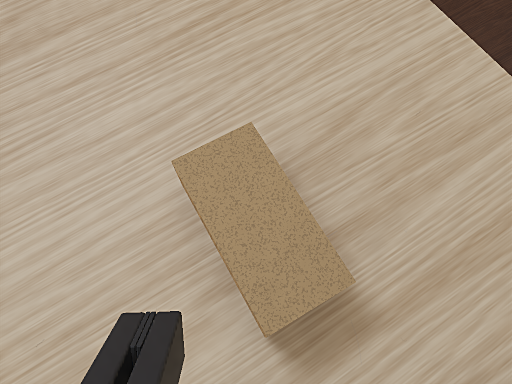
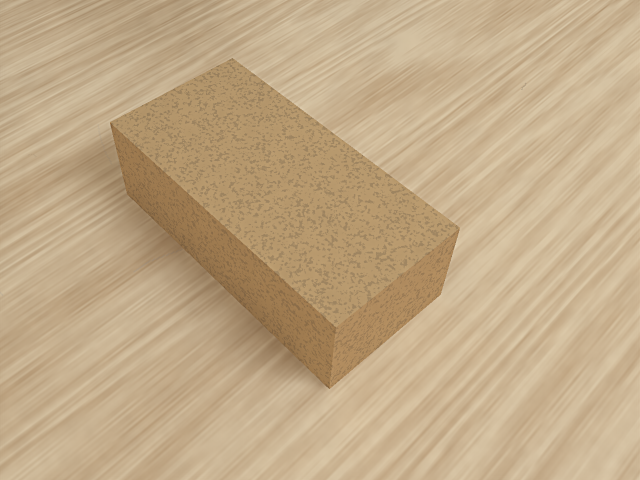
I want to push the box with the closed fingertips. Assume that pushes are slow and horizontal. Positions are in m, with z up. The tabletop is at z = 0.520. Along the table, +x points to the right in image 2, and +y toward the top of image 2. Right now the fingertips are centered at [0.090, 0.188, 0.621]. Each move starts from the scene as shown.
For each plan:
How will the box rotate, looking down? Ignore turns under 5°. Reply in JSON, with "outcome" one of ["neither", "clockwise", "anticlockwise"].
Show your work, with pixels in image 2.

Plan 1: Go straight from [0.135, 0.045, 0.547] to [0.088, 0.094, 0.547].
Center of mass: [276, 209]
Path: [497, 378] to [337, 244]
The line of the push goes through the center of mass.
That leaves almost no lever to turn it.
Answer: {"outcome": "neither"}

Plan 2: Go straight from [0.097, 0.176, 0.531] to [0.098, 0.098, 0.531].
Center of mass: [276, 209]
Path: [352, 118] to [361, 266]
Looking along the push, its line passes 0.031 m left of the center of mass.
Pushing on the left turns it clockwise.
Answer: {"outcome": "clockwise"}

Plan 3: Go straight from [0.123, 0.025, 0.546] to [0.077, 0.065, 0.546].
Center of mass: [276, 209]
Path: [465, 445] to [302, 319]
Looking along the push, its line passes 0.032 m left of the center of mass.
Pushing on the left turns it clockwise.
Answer: {"outcome": "clockwise"}

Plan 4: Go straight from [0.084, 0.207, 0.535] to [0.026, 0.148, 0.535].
Center of mass: [276, 209]
Path: [322, 62] to [174, 152]
Looking along the push, its line passes 0.051 m right of the center of mass.
Pushing on the right turns it counterclockwise.
Answer: {"outcome": "anticlockwise"}

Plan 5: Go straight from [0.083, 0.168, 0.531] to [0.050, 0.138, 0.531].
Center of mass: [276, 209]
Path: [319, 130] to [234, 180]
Looking along the push, its line passes 0.027 m right of the center of mass.
Pushing on the right turns it counterclockwise.
Answer: {"outcome": "anticlockwise"}
